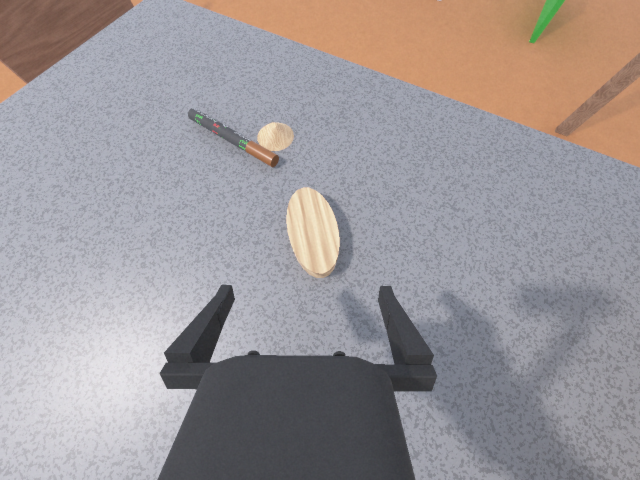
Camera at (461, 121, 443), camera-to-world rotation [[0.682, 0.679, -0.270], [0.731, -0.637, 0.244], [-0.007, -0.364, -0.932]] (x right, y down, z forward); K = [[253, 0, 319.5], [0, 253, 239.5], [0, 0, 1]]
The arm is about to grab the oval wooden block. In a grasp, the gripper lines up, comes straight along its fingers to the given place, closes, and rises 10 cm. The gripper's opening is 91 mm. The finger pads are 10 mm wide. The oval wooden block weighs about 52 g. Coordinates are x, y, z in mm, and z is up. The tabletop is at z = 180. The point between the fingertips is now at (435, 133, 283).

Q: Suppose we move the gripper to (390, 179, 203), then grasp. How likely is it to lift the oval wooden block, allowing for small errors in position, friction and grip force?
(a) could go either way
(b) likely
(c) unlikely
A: a

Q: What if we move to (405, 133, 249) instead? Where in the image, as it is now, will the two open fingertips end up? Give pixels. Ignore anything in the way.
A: (225, 271) and (340, 272)

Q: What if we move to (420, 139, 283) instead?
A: (228, 267) and (368, 268)
